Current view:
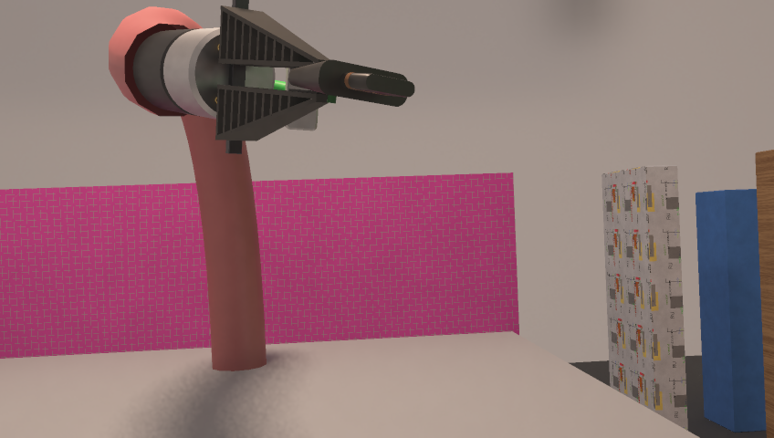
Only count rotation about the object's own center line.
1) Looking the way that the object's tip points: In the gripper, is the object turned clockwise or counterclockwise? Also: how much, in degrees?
Counterclockwise, 5°
